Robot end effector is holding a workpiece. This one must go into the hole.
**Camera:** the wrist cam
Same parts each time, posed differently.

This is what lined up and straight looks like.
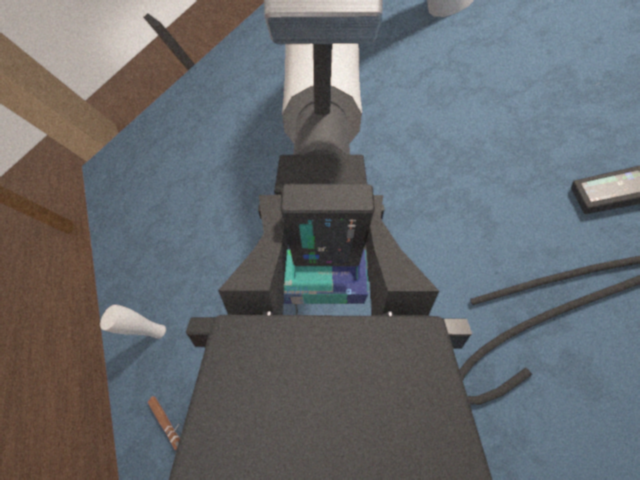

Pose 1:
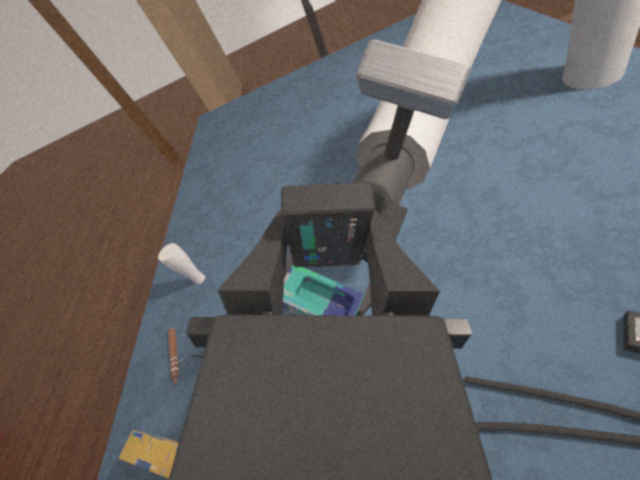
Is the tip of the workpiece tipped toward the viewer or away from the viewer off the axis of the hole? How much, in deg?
0.0 degrees

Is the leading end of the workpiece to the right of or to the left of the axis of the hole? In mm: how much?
0.6 mm right

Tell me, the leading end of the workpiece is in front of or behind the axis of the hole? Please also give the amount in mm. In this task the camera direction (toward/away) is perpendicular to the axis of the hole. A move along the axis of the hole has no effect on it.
5.8 mm behind

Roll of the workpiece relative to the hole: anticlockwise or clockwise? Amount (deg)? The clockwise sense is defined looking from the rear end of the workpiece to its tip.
27.5 degrees anticlockwise

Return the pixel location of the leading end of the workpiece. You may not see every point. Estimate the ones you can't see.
[326, 255]
